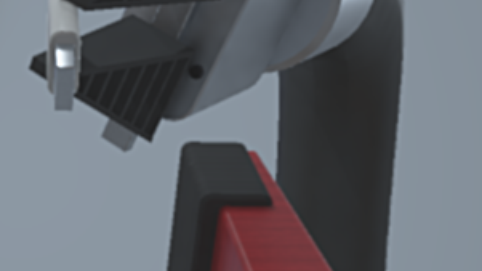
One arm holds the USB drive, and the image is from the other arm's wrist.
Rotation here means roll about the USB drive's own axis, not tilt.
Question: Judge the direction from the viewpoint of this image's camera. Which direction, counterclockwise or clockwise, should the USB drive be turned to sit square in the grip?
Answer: Clockwise
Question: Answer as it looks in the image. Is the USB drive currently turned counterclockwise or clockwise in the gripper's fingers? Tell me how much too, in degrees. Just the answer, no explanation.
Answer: Counterclockwise, 18.3°
